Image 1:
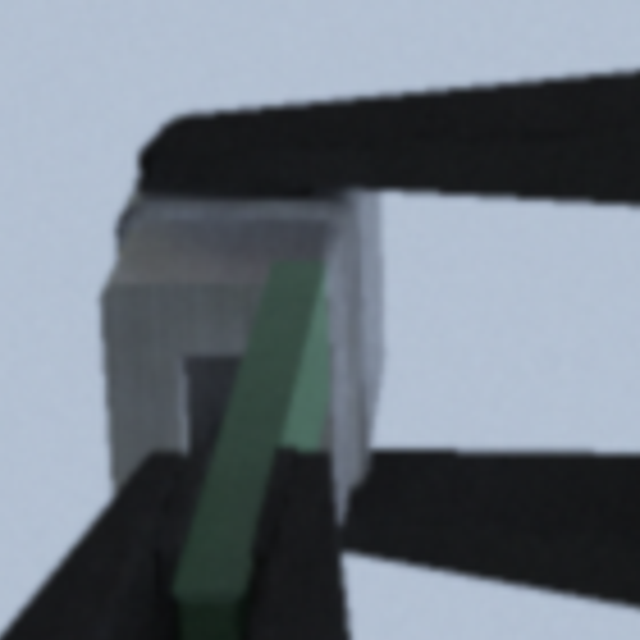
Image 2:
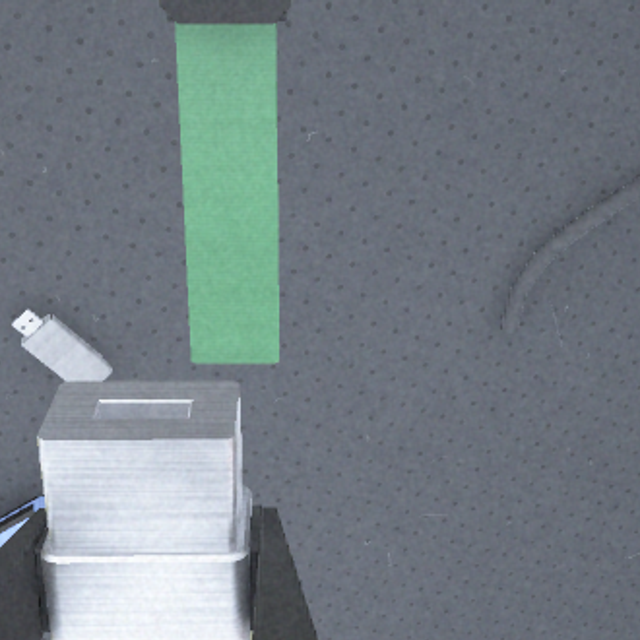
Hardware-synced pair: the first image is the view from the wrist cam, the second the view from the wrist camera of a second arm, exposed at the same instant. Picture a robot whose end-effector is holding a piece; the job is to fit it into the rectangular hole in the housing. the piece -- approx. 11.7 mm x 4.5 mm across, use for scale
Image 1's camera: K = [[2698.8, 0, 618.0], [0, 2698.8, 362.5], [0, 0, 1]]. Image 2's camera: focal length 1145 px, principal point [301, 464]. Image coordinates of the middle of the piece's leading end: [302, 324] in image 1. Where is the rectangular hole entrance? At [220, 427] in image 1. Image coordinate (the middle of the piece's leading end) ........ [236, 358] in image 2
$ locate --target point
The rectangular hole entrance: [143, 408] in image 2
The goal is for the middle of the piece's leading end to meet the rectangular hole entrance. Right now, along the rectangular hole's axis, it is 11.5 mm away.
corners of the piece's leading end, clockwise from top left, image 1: [279, 265], [320, 265], [324, 381], [284, 381]
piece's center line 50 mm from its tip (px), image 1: [236, 581]
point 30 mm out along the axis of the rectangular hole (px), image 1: [176, 570]
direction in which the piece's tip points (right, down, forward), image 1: [-0.02, -0.36, 0.93]
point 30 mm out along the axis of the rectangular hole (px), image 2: [128, 206]
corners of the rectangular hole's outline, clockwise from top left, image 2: [100, 400], [190, 400], [187, 417], [94, 418]
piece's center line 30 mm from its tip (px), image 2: [229, 132]
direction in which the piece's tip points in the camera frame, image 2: [0.00, 0.89, 0.46]
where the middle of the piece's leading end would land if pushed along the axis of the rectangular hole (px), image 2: [238, 435]
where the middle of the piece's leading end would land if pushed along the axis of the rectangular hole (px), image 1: [313, 279]

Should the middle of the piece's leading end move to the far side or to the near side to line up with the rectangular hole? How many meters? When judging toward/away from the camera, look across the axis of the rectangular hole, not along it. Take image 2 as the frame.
far side, 0.0103 m

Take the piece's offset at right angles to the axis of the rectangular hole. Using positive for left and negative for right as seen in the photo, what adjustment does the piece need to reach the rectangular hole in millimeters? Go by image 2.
+13.3 mm

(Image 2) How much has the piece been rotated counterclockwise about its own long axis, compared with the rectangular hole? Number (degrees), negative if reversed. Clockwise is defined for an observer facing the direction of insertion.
0

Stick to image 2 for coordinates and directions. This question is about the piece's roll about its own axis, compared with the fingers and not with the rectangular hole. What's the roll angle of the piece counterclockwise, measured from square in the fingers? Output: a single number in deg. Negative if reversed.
0

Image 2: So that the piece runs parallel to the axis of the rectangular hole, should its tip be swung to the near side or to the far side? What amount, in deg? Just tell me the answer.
0°
